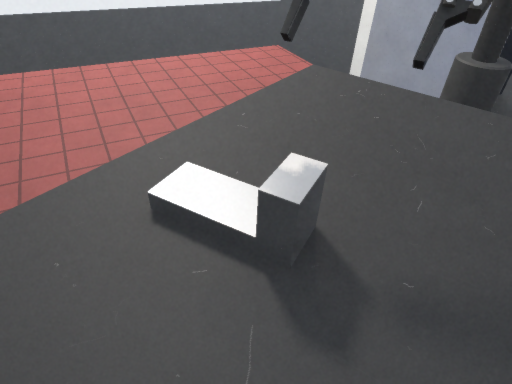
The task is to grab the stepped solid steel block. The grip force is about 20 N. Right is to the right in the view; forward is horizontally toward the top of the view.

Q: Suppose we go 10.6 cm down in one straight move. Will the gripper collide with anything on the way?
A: No.
